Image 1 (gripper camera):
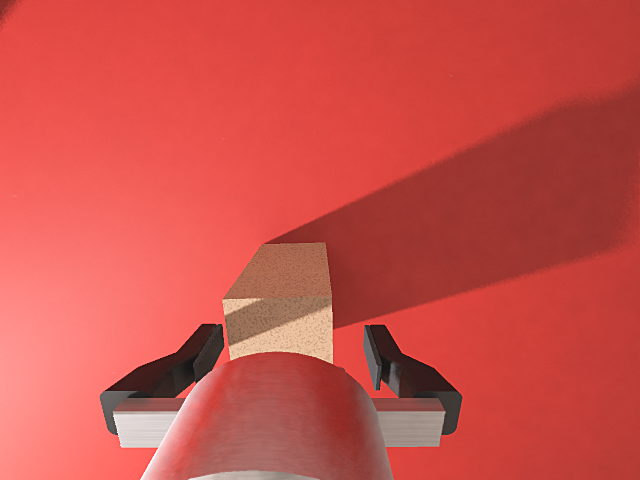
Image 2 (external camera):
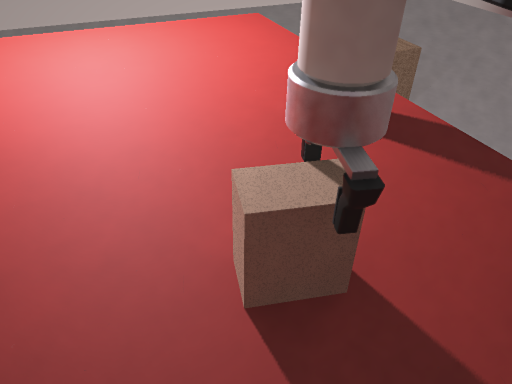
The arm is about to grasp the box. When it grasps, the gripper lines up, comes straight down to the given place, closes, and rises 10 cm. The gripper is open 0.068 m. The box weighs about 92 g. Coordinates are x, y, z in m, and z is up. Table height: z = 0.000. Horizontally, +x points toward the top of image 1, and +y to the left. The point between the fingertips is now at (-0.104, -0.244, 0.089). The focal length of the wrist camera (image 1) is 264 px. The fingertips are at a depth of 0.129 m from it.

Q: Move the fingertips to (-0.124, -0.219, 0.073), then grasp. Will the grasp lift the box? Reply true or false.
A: false
